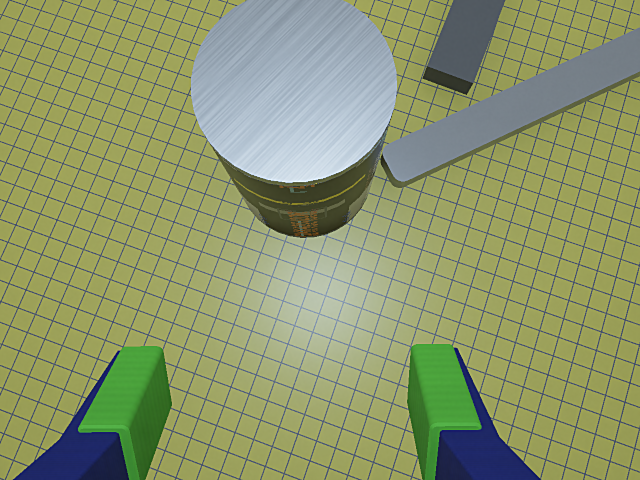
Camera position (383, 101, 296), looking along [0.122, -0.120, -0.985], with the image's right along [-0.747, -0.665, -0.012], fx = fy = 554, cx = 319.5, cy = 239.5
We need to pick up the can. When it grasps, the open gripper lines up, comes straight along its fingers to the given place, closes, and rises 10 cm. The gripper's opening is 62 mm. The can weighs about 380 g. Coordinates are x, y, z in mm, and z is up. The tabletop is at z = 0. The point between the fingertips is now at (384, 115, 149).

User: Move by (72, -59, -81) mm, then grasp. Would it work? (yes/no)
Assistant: no
